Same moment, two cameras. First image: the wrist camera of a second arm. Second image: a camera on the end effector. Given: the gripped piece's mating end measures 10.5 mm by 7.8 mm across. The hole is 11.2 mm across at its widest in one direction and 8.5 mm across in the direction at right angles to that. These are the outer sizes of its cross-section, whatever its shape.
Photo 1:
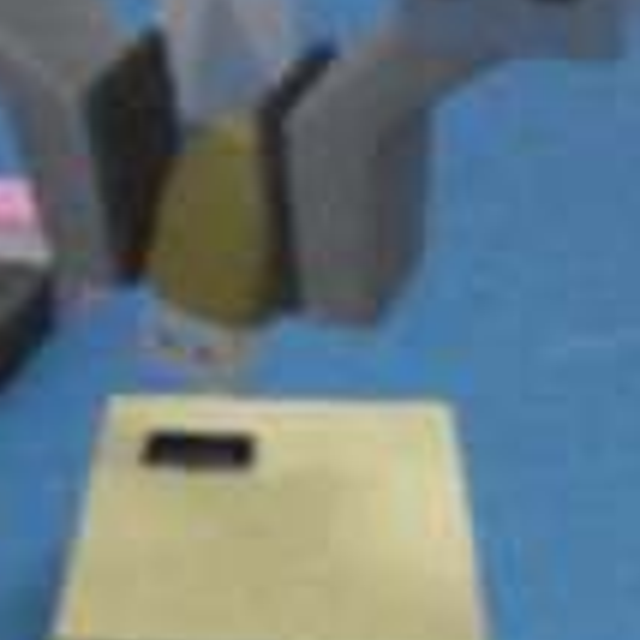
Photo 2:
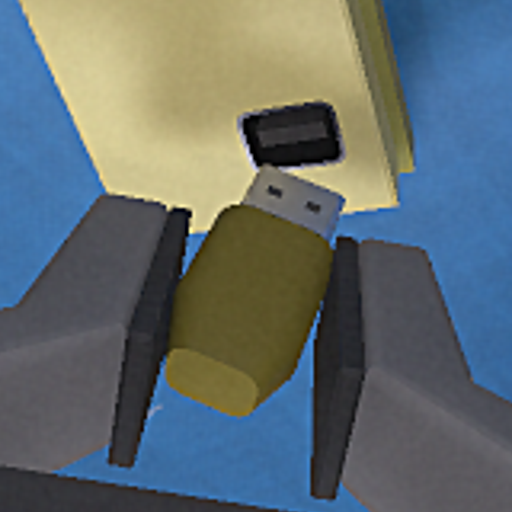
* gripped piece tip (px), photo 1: (195, 368)
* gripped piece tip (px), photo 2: (297, 201)
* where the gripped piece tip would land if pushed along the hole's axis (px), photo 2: (303, 159)
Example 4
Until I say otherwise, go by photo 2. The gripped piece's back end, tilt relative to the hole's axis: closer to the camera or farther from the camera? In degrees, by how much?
2° farther
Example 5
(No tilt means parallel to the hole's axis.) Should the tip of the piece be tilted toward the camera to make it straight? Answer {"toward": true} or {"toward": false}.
{"toward": false}
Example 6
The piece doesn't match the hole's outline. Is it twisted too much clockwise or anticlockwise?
clockwise
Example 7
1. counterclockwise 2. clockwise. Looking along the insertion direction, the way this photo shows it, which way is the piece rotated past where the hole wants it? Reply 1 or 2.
2
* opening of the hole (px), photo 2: (291, 138)
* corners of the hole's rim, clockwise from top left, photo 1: (148, 430), (254, 434), (252, 470), (141, 467)
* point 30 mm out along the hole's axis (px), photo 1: (203, 170)
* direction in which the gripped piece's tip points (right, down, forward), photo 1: [-0.15, 0.82, 0.55]
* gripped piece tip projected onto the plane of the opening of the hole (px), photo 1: (194, 435)
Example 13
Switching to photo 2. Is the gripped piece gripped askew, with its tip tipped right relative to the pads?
yes
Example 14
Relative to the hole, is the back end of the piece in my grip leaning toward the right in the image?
No
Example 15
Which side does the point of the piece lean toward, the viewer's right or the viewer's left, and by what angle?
The viewer's right, 12°
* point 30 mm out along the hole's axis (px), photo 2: (258, 333)
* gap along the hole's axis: 7.8 mm
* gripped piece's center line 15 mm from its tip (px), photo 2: (251, 296)
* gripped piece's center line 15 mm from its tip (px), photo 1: (230, 236)
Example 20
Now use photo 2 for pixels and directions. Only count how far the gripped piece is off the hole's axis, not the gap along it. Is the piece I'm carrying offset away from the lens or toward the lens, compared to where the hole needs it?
It's offset away from the lens.
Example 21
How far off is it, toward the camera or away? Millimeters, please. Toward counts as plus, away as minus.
-2.9 mm
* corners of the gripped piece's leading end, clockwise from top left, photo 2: (262, 160), (347, 195), (331, 240), (249, 207)
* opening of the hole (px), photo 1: (198, 450)
